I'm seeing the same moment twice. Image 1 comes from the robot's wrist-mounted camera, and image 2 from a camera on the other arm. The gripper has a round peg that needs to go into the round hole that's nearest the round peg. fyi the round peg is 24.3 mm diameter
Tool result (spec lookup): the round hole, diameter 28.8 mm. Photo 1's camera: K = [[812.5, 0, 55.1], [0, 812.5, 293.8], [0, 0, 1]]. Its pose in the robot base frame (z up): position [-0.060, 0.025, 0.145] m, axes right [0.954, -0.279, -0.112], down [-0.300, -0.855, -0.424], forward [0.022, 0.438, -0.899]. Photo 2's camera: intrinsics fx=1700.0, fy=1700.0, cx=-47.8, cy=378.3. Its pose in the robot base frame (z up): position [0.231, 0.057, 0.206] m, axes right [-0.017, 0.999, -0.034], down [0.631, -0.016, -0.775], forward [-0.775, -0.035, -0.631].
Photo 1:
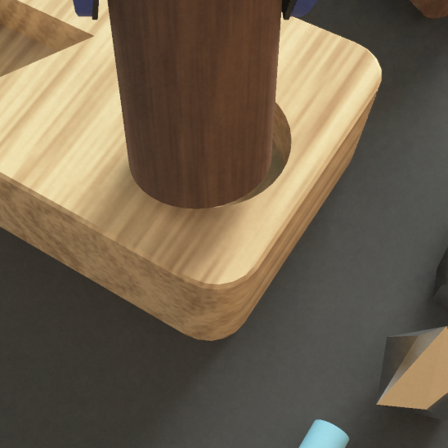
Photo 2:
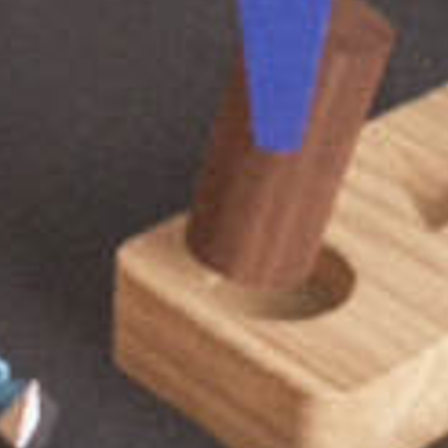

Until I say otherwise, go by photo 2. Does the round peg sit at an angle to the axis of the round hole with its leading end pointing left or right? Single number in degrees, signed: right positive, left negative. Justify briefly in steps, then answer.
Leading end at (248, 248)
10 mm back along its center line: (262, 203)
If it were straight, that would be at (252, 202)
The difference has a component of 10.3 px right
At about 5.65 px/mm, that's 10.3 / 5.65 = 1.8 mm
Its tail end leans asin(1.8 / 10) = 10° that way, so its leading end points left
Answer: -10
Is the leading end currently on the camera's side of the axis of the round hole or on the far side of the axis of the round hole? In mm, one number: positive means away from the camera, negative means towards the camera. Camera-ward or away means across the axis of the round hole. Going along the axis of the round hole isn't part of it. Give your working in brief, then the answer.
Photo 2: leading end at (248, 248), round hole at (276, 274)
Photo 1: leading end at (199, 155), round hole at (208, 138)
Let g be the gap along the axis, d the offset away from photo 2's camera, and s the offset to the right in photo 2
s ≈ -5.5 mm
In photo 2 it looks 4.3 mm out along the axis: 0.82 g + 0.58 d + 0.01 s = 4.3
In photo 1 it looks -1.4 mm across the axis (right is positive): -0.97 d - 0.26 s = -1.4
Solving: g = 3.2 mm, d = 2.9 mm
Answer: 2.9
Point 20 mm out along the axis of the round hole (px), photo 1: (216, 62)
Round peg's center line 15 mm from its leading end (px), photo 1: (196, 88)
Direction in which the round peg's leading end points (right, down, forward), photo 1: [0.17, 0.57, 0.80]
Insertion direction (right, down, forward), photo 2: [0.03, 0.78, 0.63]
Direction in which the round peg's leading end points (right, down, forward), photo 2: [-0.15, 0.77, 0.62]
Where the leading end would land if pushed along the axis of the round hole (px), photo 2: (246, 263)
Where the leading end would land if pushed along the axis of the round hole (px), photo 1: (198, 166)
